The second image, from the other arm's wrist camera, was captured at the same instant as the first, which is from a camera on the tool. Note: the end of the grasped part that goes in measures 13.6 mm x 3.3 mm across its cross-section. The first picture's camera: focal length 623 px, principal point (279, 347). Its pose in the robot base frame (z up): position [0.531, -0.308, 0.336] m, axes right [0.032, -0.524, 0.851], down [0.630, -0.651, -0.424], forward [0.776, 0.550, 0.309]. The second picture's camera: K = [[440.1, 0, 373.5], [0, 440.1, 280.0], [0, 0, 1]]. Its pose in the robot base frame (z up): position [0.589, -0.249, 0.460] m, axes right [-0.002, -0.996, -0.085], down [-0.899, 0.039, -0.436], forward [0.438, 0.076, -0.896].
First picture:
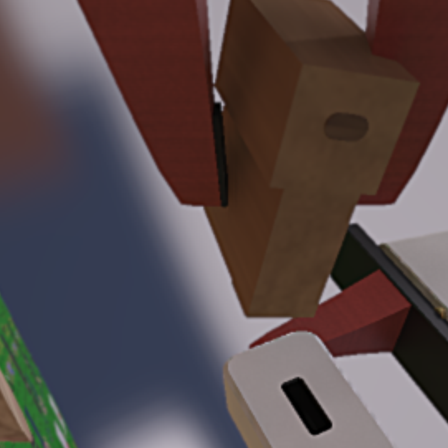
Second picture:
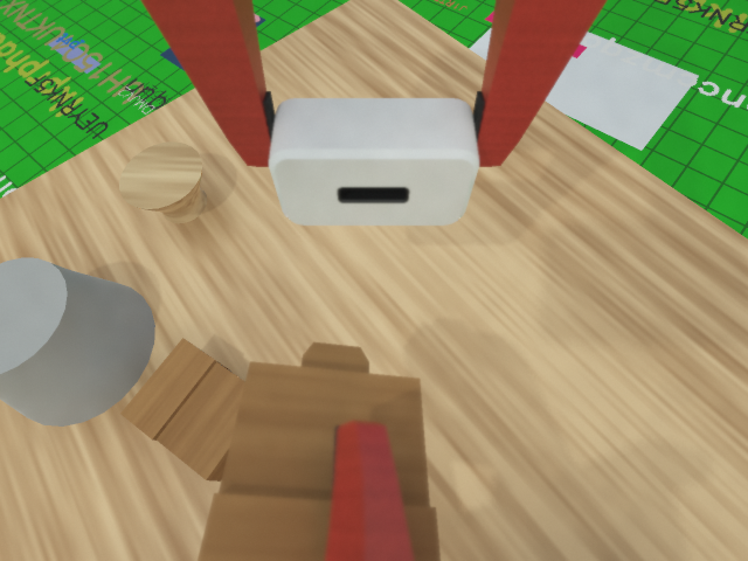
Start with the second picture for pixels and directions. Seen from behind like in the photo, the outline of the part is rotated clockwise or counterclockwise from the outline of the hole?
clockwise
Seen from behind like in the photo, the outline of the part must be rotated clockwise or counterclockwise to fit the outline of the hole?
counterclockwise
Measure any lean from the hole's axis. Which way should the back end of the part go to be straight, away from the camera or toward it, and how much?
Away from the camera, 17 degrees.
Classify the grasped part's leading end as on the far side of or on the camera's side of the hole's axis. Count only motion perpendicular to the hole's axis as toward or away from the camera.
Far side
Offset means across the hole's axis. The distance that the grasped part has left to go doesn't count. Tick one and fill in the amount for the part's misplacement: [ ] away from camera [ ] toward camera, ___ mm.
Away from camera, 10.6 mm
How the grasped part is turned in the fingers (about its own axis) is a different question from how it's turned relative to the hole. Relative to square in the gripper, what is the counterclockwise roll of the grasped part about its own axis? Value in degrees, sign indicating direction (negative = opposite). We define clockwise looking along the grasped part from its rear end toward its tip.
+19
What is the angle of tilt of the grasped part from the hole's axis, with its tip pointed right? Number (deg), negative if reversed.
+1
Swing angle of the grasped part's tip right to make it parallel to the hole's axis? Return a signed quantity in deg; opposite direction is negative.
-1
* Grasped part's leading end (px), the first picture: (243, 298)
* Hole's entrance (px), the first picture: (306, 405)
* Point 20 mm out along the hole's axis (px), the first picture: (308, 349)
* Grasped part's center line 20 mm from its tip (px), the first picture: (268, 208)
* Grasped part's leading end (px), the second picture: (336, 347)
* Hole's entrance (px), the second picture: (373, 195)
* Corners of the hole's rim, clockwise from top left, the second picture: (339, 188), (407, 188), (406, 202), (340, 202)
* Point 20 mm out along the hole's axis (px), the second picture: (373, 273)
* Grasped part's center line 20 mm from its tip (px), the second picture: (329, 438)
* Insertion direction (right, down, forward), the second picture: [0.00, -0.89, 0.46]
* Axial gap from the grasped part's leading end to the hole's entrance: 32.3 mm
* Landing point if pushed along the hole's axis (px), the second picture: (341, 221)
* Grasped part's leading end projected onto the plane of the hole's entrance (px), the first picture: (251, 397)
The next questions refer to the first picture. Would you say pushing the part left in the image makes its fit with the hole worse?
Yes
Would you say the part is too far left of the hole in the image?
Yes
